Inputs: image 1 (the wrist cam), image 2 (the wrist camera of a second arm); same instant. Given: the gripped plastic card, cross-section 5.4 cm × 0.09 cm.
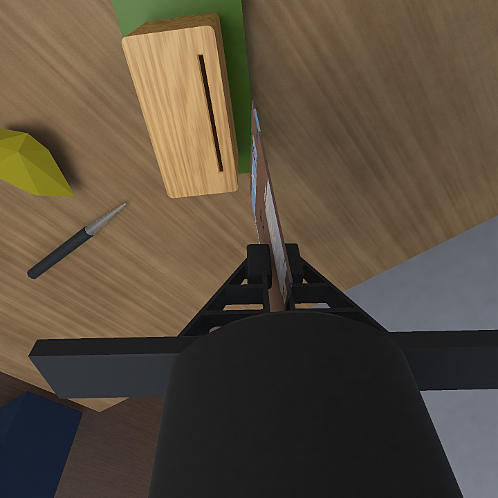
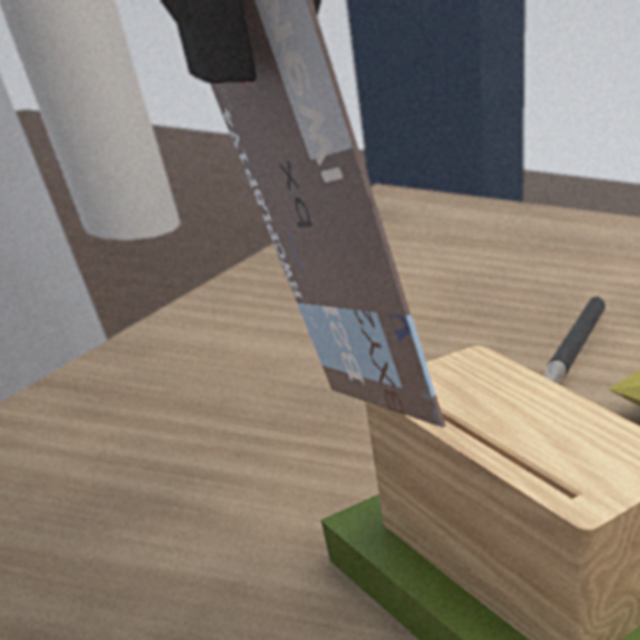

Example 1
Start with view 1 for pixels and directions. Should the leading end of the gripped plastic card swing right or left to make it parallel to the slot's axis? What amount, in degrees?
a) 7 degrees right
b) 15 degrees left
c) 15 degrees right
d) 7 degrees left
a

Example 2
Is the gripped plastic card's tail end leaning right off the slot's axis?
Yes

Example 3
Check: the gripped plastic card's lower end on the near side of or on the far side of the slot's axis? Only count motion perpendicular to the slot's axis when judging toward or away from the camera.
Far side

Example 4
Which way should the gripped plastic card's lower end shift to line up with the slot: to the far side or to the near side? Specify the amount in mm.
Near side, 10 mm

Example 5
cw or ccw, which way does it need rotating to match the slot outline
ccw

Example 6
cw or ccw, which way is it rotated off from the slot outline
cw

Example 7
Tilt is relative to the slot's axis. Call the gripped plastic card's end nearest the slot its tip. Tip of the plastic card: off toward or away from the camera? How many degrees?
Toward, 16°

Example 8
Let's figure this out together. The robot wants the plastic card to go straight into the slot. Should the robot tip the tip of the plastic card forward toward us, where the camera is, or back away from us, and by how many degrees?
Back away from us, 16 degrees.
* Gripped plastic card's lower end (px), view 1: x=251, y=151
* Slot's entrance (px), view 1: x=212, y=120
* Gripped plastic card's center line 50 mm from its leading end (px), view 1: x=267, y=235
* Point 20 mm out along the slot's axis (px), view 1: x=209, y=137
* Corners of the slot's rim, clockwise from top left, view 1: x=198, y=56, x=203, y=56, x=223, y=171, x=219, y=171
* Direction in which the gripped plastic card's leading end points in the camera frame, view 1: [-0.12, -0.83, 0.55]
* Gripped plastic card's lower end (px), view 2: x=381, y=406
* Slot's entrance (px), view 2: x=487, y=441
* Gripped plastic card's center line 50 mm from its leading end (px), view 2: x=281, y=130
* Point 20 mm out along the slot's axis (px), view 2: x=485, y=355
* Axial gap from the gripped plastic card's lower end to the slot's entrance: 9 mm
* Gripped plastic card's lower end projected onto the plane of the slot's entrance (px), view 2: x=386, y=442
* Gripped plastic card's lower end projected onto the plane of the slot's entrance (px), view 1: x=251, y=143

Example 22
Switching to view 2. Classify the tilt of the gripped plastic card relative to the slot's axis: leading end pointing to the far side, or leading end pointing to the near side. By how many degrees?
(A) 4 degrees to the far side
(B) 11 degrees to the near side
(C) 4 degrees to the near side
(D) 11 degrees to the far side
B

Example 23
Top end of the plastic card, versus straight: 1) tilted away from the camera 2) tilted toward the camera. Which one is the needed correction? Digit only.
2
